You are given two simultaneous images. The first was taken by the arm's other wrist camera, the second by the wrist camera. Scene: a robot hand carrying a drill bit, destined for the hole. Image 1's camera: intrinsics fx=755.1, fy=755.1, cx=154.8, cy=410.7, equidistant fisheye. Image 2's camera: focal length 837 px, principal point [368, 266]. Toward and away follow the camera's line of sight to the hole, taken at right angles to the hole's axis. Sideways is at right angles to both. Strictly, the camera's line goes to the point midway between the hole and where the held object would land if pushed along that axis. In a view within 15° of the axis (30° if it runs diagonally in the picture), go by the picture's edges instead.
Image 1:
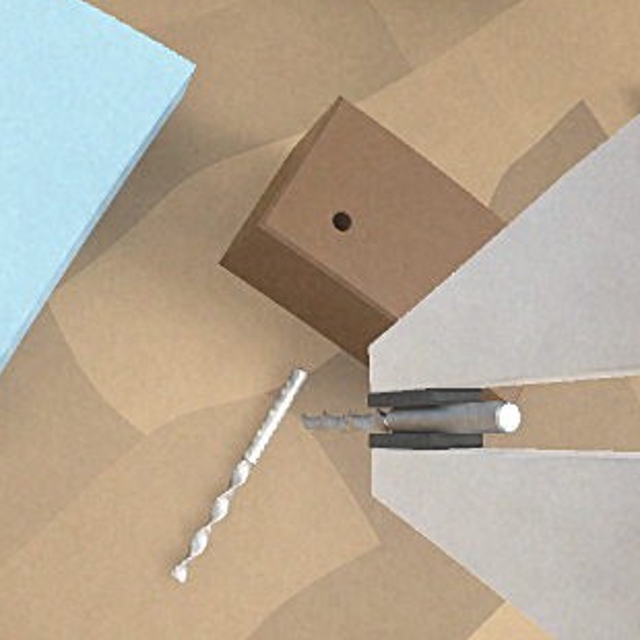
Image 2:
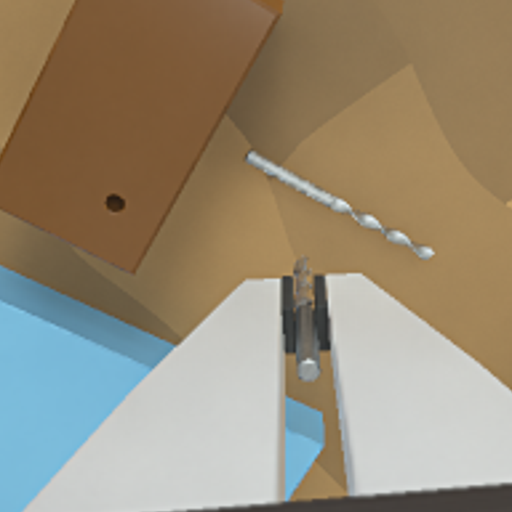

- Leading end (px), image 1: [306, 422]
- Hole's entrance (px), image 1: [342, 221]
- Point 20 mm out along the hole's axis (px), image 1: [386, 190]
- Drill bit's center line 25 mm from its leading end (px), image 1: [377, 420]
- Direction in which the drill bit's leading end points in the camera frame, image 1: [-0.22, 0.02, 0.98]
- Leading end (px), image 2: [301, 261]
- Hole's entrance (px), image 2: [114, 204]
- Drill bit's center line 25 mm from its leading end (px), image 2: [304, 302]
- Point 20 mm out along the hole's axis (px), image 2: [94, 236]
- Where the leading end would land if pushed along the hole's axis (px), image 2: [301, 247]
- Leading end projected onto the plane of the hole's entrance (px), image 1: [291, 423]
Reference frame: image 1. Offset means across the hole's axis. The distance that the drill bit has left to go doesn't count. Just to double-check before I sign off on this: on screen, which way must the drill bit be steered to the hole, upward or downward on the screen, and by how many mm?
Upward, 31 mm
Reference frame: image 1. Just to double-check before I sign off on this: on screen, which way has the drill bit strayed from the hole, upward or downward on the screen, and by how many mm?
Downward, 31 mm
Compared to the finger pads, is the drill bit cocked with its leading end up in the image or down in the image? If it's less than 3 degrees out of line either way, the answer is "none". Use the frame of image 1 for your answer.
none
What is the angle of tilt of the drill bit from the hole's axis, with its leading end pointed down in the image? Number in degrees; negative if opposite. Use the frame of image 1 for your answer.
-2.4
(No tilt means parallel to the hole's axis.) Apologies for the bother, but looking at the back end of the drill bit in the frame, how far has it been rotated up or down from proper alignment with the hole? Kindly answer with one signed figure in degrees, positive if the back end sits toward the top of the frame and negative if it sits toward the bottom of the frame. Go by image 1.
-2.4°
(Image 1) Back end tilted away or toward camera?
away
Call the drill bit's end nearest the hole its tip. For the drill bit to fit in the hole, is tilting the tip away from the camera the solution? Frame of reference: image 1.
Yes
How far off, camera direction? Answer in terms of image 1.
26 mm too close to the camera.
